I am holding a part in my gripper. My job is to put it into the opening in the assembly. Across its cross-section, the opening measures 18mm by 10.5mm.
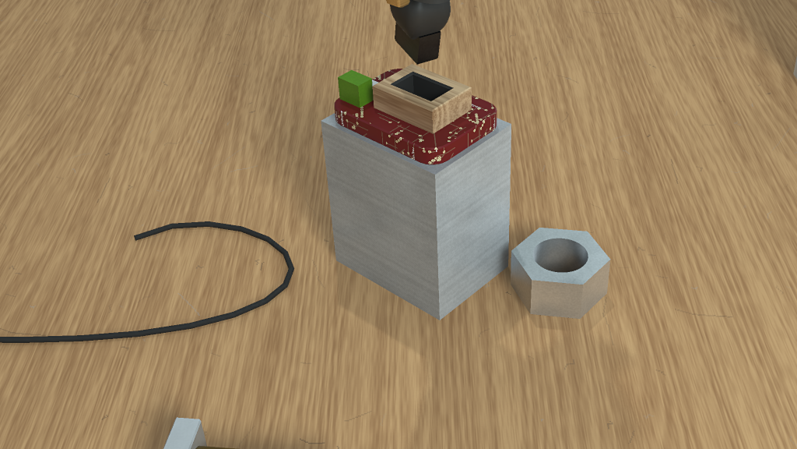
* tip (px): (416, 49)
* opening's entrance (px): (421, 86)
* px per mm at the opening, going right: 2.8
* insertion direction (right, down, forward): [0.05, 0.80, 0.60]
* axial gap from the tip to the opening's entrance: 13.4 mm
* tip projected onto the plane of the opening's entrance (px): (417, 84)

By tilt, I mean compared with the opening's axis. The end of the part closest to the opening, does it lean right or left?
It leans left.

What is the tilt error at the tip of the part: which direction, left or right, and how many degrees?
Left, 6°

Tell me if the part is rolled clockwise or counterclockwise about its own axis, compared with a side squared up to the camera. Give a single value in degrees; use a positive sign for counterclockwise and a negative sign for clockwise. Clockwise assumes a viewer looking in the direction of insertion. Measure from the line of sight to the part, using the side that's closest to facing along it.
33

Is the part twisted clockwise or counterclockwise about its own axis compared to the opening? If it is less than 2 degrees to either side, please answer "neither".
clockwise

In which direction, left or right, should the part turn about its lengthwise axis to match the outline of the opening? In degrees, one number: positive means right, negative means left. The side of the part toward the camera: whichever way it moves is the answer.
18

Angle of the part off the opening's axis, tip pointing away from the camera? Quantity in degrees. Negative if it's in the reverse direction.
8

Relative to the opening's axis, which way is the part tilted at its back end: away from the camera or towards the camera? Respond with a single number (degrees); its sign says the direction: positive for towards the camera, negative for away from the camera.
8

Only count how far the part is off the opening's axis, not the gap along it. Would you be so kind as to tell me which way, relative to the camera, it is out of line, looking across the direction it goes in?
Away from the camera

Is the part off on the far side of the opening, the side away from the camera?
Yes
